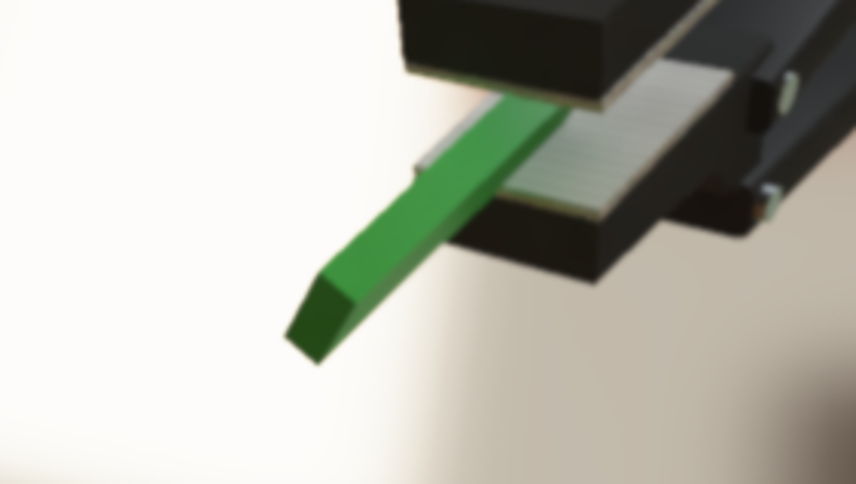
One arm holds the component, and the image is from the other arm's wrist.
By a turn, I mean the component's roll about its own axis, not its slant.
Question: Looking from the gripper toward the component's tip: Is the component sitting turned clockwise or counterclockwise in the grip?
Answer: counterclockwise
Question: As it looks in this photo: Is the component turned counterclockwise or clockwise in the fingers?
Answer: clockwise
